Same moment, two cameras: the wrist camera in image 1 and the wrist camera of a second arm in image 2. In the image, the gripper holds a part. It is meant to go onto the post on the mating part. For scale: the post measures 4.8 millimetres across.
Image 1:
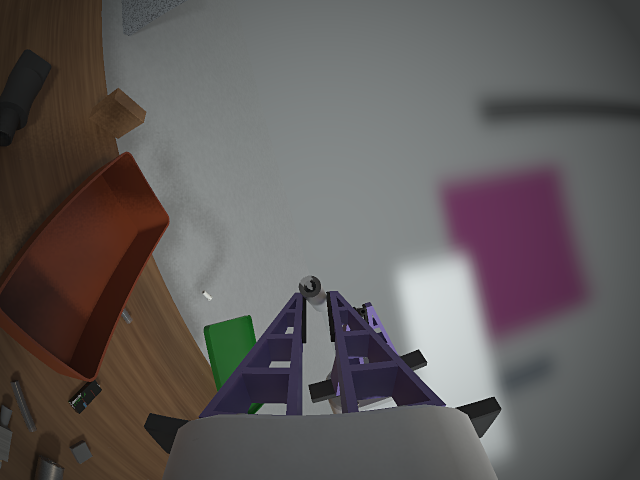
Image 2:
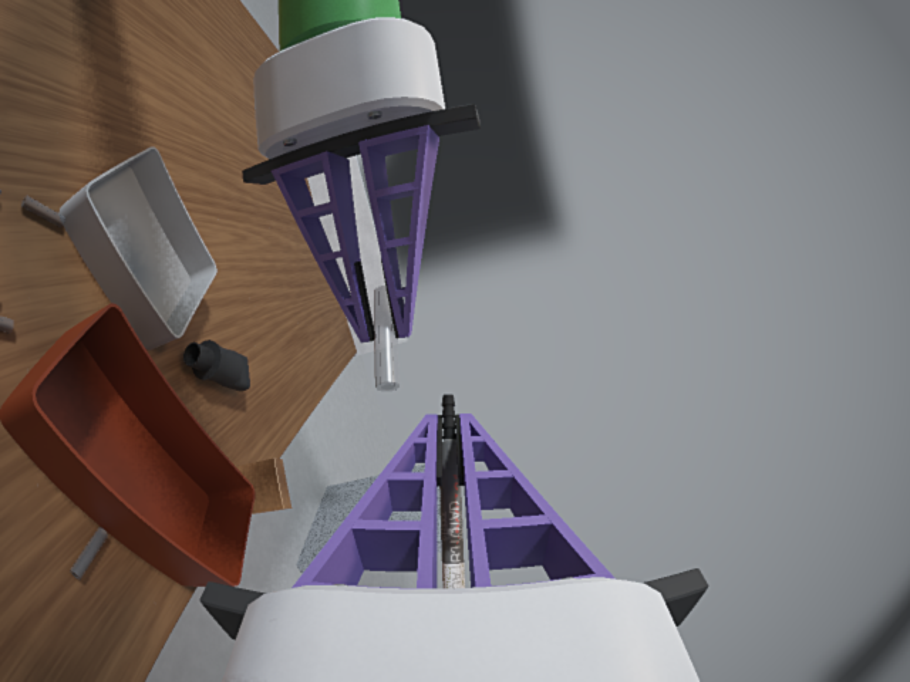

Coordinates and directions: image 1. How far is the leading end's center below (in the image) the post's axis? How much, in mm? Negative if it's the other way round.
-4

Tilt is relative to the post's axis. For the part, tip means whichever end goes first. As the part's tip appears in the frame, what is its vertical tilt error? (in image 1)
Tip tilted down

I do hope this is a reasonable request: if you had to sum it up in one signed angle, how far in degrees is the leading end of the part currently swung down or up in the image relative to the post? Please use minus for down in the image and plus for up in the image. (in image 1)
-4°

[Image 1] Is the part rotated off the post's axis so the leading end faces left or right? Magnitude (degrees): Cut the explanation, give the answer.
7° right

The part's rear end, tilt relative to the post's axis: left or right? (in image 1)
left
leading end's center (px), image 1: x=321, y=304
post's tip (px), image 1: x=363, y=311
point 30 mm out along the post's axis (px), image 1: x=372, y=307
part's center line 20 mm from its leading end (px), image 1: x=317, y=297
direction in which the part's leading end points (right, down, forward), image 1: [0.09, 0.37, 0.92]
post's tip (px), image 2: x=448, y=395
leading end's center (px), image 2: x=387, y=387
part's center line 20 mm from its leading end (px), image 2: x=385, y=341
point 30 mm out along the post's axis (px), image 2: x=446, y=318
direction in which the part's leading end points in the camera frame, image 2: [0.13, 0.87, -0.47]
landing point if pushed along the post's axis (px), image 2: x=387, y=403
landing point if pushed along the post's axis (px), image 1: x=321, y=304

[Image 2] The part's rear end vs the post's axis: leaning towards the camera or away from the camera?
away

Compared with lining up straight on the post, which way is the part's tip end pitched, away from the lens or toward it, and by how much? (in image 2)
Toward the lens, 6°
